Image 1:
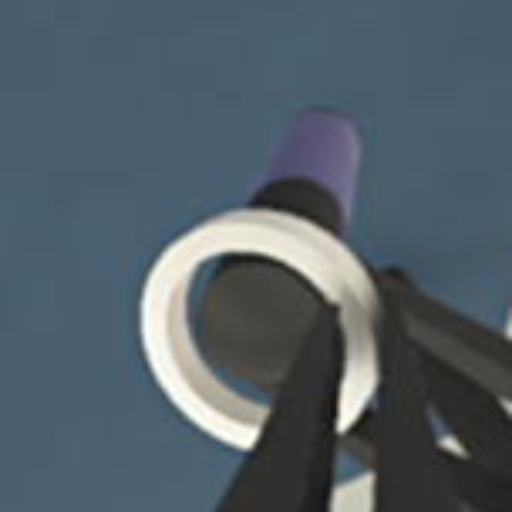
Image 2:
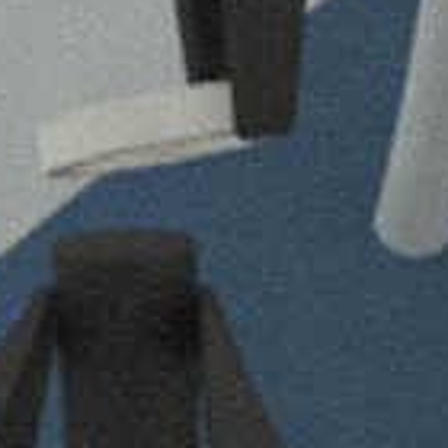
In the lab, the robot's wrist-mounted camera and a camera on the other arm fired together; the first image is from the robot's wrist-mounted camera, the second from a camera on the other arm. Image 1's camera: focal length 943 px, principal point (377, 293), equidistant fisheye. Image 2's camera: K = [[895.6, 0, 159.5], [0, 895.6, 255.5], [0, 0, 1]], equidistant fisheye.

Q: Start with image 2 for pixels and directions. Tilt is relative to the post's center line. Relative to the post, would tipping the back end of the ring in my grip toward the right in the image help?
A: Yes
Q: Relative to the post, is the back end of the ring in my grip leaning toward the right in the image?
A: No
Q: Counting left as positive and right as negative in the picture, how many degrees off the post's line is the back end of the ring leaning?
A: 9°
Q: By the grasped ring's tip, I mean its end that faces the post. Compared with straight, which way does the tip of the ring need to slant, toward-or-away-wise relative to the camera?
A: Away from the camera
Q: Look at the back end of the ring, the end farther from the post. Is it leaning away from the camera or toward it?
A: Away
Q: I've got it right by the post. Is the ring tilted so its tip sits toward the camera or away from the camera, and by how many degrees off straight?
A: Tip toward the camera, 11°
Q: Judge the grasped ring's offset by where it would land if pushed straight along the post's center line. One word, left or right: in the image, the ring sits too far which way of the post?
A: right
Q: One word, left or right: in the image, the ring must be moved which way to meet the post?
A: left
